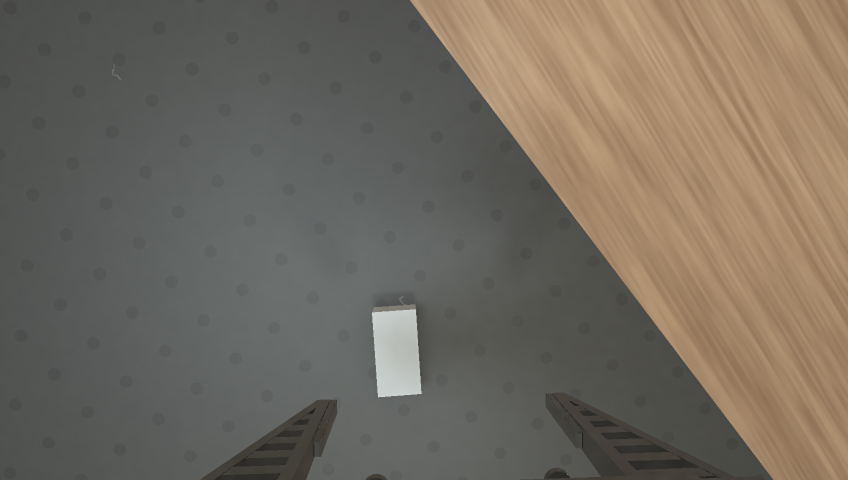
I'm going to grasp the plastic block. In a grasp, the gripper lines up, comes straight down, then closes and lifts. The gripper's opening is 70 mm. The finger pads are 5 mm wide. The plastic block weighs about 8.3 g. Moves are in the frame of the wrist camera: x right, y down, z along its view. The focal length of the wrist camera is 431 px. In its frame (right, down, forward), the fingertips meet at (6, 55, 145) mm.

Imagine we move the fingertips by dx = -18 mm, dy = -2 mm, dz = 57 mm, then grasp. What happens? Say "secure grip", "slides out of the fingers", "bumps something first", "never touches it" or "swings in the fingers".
secure grip

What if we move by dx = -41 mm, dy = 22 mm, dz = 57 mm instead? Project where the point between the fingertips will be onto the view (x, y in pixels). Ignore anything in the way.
(349, 404)

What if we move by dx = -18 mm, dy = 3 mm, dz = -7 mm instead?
(386, 421)

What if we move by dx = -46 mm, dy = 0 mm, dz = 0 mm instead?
(303, 403)

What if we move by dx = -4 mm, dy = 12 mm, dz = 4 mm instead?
(429, 432)

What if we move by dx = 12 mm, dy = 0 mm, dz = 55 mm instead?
(463, 358)
